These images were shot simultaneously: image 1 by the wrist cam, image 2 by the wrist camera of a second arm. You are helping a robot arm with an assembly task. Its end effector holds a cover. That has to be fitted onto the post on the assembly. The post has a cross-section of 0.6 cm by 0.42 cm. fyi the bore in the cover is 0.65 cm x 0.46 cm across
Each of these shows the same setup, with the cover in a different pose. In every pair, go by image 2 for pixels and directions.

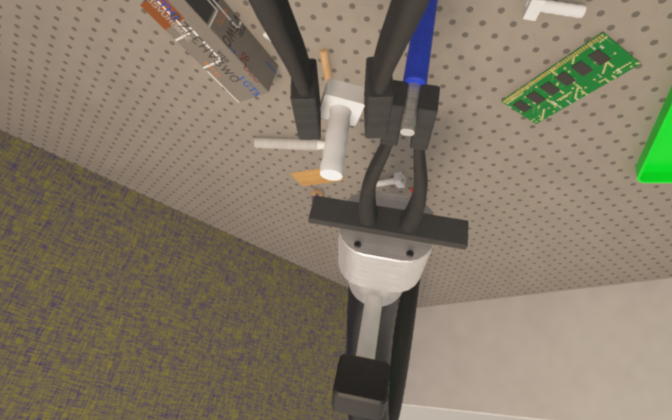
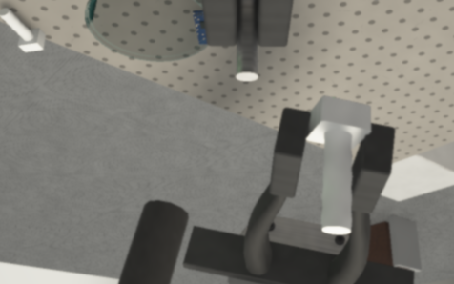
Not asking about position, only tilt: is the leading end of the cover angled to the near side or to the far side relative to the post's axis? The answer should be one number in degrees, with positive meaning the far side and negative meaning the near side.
2.6
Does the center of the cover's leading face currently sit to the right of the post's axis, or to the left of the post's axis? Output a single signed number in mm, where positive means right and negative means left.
26.0
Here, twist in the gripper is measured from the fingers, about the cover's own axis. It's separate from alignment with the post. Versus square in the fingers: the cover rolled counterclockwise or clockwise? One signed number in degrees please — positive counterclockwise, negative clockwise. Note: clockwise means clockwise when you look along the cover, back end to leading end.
-15.1

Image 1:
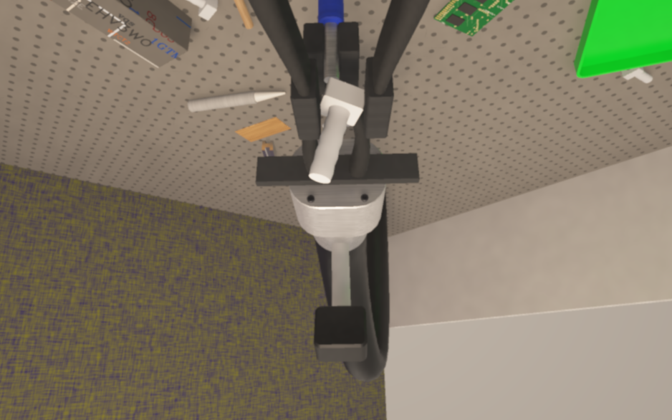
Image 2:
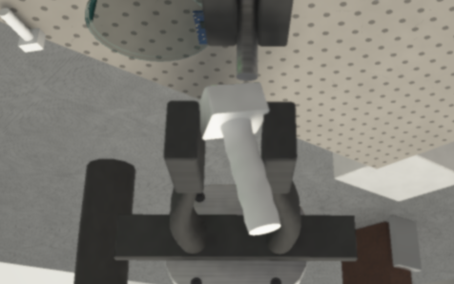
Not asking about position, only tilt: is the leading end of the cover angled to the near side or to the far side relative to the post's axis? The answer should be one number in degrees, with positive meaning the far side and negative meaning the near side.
0.7
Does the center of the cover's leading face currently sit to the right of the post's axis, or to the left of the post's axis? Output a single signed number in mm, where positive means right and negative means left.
-5.2
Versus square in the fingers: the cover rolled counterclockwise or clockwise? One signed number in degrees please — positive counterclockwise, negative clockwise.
-15.5

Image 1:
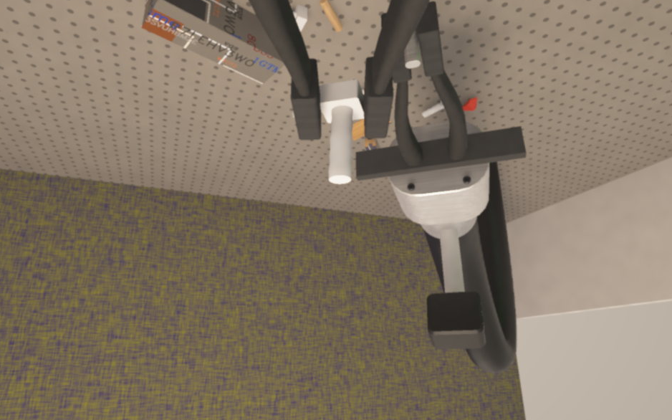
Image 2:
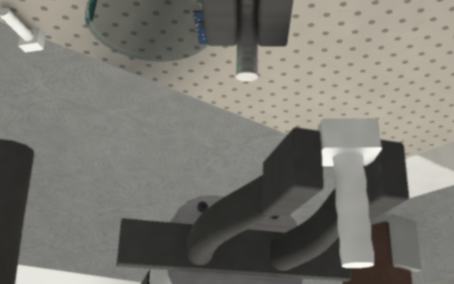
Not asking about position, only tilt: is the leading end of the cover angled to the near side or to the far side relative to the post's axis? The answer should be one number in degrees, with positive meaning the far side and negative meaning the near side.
-1.6
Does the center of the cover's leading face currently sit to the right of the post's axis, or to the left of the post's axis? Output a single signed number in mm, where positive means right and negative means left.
26.5
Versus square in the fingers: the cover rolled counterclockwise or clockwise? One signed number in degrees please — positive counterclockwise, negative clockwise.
14.5

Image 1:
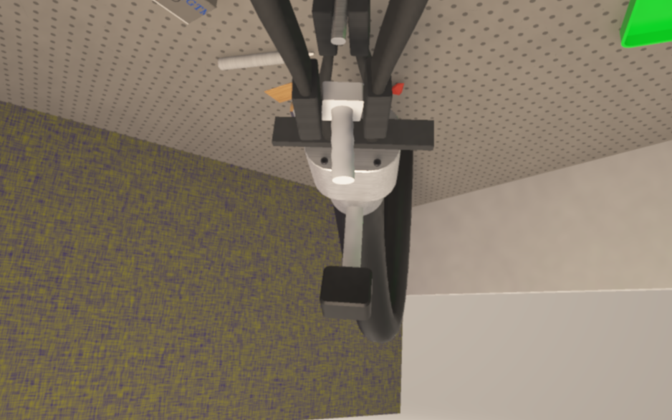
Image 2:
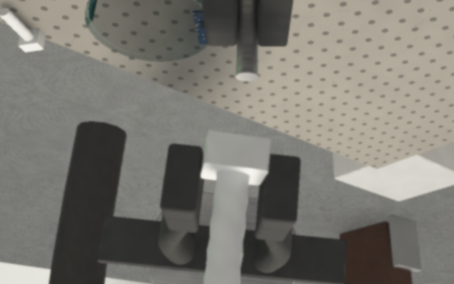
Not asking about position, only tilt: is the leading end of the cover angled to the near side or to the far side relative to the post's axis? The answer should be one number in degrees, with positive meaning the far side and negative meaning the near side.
-3.8
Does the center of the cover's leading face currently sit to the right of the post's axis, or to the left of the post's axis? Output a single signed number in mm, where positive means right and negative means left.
-2.6
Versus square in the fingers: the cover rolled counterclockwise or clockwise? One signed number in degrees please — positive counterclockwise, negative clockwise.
-5.2

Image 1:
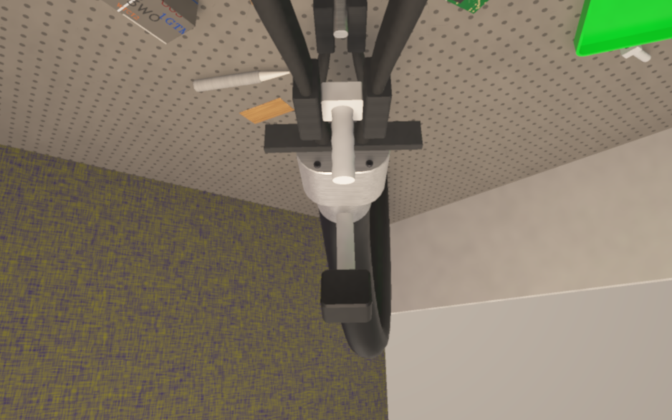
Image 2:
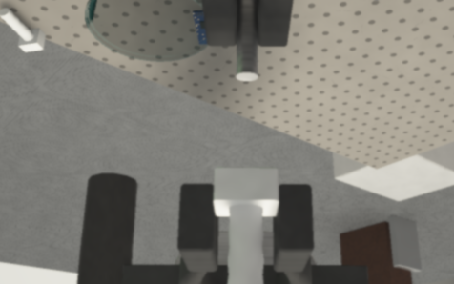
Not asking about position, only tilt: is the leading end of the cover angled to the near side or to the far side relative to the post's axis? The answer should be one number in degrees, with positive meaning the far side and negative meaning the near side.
0.0
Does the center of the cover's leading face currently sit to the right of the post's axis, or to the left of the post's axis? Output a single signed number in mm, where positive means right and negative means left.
0.0
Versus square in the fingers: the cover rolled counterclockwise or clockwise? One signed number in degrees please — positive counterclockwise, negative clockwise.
0.0

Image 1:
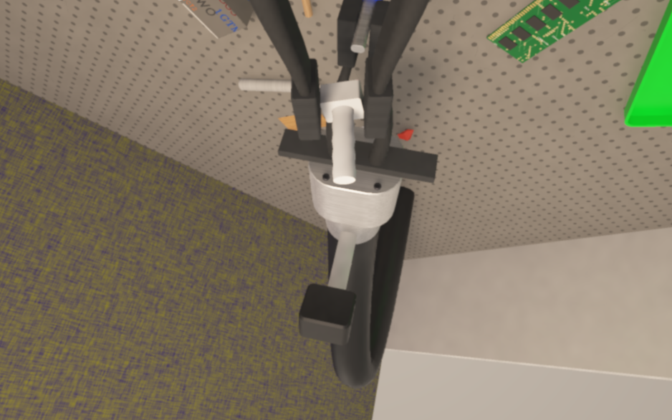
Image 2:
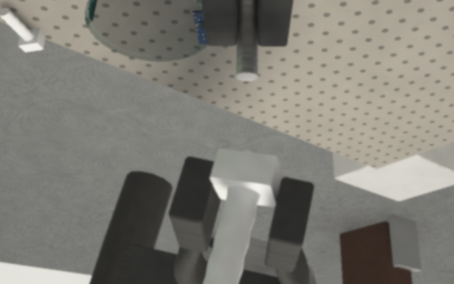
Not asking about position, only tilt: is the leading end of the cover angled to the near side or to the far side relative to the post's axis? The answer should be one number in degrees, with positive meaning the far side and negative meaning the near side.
3.6
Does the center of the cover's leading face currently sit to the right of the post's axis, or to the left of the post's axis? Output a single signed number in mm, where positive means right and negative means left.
1.3
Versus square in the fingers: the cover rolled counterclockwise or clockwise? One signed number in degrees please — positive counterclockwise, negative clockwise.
10.3
